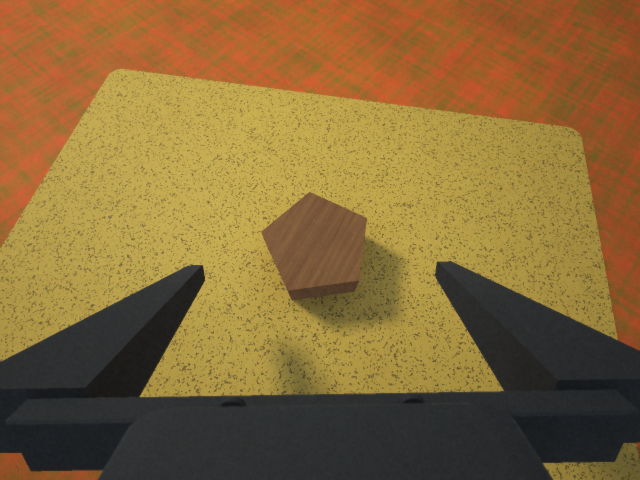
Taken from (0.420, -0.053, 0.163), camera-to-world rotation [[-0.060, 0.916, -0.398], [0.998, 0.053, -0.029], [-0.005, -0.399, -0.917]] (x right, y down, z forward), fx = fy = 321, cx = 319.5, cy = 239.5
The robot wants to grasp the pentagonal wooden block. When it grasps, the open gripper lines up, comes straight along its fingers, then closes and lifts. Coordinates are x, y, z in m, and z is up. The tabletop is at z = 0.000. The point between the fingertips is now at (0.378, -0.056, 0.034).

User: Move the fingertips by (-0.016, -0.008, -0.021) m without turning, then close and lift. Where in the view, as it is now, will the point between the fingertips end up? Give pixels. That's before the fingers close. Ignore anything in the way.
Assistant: (306, 252)

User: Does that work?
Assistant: Yes.
